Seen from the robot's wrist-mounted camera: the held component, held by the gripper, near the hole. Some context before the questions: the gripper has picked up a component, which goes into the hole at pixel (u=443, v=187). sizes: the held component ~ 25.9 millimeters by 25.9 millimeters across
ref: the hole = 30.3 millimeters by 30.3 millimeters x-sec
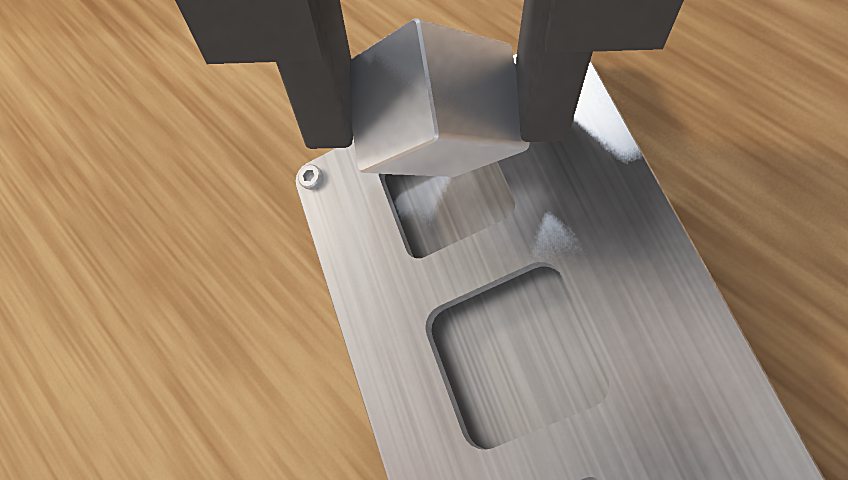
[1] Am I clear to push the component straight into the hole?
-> No. Swing the component's back end 28 deg to the right and 13 deg toward the top of the picture, pivoting on its leading end. Roll it 18 deg anticlockwise, as seen from its back end. Shift the component 12.8 mm to the left and 13.7 mm toward the bottom of the picture. Then push it straight in.

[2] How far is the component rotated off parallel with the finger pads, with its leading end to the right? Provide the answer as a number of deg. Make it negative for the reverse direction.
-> +45
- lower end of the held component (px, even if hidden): [480, 112]
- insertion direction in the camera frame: [0.31, 0.27, 0.91]
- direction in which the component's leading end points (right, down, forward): [0.71, -0.03, 0.70]
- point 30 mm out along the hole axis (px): [402, 140]
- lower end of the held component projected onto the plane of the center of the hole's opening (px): [491, 131]
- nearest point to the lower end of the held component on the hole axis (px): [430, 171]
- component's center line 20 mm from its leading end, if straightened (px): [457, 71]
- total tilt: 31 deg
